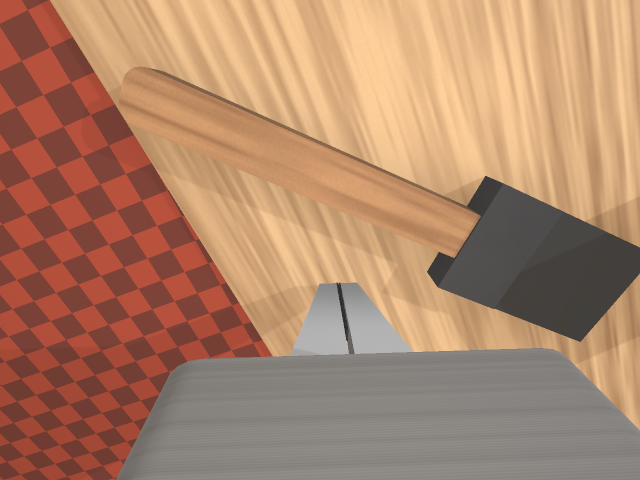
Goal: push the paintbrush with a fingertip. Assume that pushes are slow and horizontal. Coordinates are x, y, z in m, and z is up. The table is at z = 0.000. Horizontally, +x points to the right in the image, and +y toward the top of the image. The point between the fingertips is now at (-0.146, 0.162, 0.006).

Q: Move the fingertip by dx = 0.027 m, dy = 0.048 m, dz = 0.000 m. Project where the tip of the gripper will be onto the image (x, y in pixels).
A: (417, 168)

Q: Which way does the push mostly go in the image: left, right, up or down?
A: up

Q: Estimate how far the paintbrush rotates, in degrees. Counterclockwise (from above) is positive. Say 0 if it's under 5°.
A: -19

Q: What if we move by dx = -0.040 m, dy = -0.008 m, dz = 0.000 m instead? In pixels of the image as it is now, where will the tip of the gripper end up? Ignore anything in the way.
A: (240, 306)

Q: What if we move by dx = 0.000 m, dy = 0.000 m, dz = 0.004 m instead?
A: (339, 292)

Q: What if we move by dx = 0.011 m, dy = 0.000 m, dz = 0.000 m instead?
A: (365, 286)

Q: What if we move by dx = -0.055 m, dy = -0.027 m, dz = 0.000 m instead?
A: (208, 344)
